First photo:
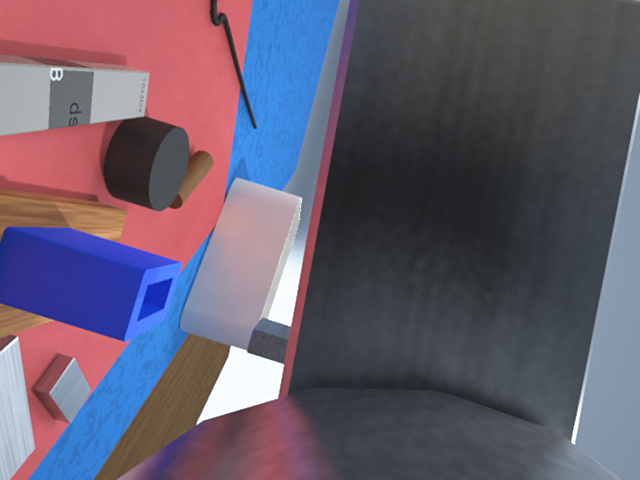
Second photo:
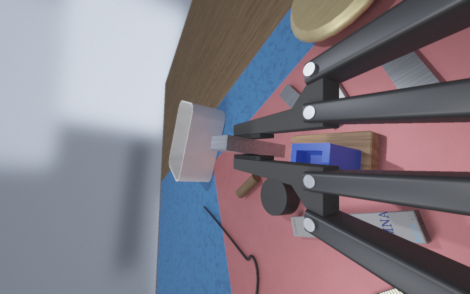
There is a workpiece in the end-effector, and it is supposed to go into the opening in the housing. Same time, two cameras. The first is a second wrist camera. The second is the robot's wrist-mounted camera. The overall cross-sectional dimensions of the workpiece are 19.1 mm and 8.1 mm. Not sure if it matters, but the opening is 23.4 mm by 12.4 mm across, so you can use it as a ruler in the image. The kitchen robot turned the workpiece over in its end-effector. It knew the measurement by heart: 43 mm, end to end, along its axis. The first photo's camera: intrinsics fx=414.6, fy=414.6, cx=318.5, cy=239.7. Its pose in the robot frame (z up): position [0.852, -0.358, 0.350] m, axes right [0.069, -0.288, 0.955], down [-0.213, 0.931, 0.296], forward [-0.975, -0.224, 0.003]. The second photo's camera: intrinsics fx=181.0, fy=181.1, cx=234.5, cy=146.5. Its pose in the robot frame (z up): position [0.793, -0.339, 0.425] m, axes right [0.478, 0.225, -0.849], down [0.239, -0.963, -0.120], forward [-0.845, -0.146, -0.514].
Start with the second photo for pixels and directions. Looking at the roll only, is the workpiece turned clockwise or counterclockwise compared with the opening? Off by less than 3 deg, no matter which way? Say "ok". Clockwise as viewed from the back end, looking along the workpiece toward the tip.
ok
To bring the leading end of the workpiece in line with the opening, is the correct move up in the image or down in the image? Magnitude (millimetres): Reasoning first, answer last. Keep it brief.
Tip at (274, 151), opening at (308, 158)
Gap along the axis ≈ 36.4 mm
Pushed straight in, it lands at (309, 156)
Its miss has a component of 2.1 px up in the image
Scale that way ≈ 1.28 px/mm
Offset = 2.1 / 1.28 = 1.6 mm
So: Down, 1.6 mm
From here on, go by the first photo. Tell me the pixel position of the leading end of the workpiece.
(254, 333)
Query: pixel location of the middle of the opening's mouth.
(156, 297)
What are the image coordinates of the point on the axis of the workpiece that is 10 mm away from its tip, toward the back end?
(281, 342)
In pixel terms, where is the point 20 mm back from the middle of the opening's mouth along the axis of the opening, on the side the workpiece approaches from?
(211, 314)
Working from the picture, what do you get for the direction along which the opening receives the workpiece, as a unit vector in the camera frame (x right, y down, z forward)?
[-0.96, -0.30, 0.00]
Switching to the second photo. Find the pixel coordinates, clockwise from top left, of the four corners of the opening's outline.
(296, 150), (322, 150), (321, 167), (295, 164)
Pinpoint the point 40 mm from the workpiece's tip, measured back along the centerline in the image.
(222, 143)
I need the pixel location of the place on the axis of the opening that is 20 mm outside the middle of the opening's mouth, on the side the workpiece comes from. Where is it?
(290, 155)
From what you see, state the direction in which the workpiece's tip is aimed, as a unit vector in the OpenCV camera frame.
[0.85, 0.12, 0.52]
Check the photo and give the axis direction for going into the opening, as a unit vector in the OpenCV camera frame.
[0.85, 0.12, 0.51]
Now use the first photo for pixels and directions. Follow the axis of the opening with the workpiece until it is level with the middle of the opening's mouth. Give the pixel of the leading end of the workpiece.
(154, 302)
